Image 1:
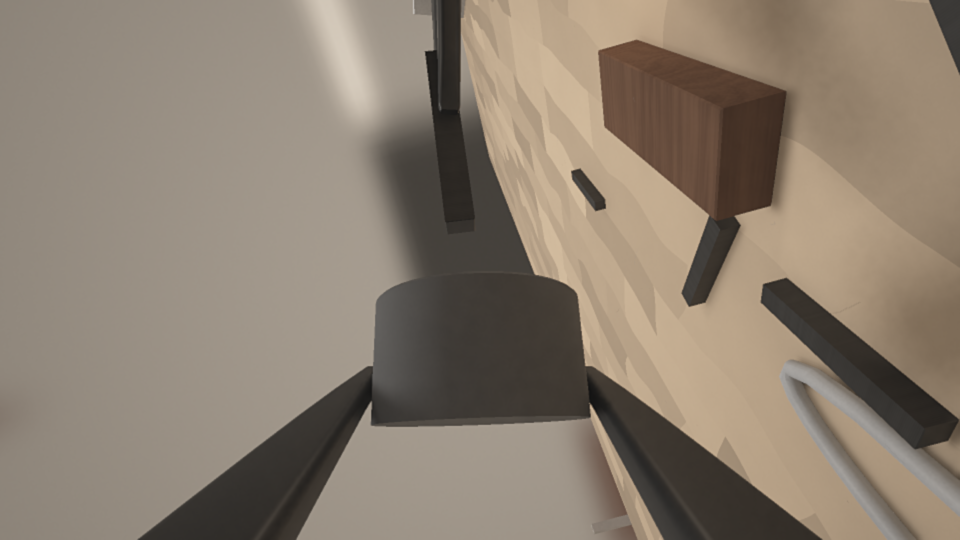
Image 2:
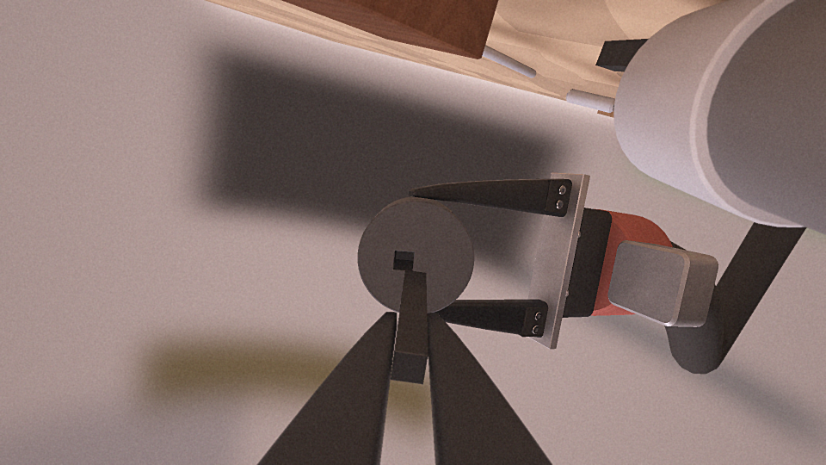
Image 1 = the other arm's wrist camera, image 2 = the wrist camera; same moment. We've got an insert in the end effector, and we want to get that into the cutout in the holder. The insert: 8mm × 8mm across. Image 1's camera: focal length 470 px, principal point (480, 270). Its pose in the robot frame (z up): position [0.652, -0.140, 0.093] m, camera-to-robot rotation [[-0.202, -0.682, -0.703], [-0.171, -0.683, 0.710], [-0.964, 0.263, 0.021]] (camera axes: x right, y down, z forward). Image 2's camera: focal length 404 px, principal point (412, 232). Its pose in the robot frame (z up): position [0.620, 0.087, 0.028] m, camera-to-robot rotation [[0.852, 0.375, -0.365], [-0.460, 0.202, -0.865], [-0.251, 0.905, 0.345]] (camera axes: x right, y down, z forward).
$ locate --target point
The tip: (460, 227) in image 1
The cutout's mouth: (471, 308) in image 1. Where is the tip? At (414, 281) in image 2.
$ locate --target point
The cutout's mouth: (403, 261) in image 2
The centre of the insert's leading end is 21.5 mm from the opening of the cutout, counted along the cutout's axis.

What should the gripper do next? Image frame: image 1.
Tilt the insert's back end 6 degrees right, pivoting on its tip. Roll it 3 degrees counterclockwise, as seen from its back end. Move the insert 2 mm right and 5 mm away from the camera. Then slide it straight in.
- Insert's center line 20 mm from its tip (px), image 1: (452, 163)
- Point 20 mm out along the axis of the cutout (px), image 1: (469, 239)
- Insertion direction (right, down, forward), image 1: [0.03, 0.94, -0.34]
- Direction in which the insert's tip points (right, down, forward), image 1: [0.13, 0.93, -0.34]
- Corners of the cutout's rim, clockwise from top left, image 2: (394, 250), (414, 252), (412, 271), (393, 269)
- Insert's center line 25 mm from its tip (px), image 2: (412, 309)
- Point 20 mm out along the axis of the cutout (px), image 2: (402, 272)
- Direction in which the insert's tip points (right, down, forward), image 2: [0.02, -0.24, 0.97]
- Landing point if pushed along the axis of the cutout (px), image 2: (414, 267)
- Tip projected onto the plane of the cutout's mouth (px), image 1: (462, 303)
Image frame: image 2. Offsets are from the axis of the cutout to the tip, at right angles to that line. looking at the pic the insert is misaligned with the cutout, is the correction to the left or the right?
to the left
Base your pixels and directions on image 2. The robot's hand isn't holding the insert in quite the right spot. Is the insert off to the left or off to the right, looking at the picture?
It's off to the right.
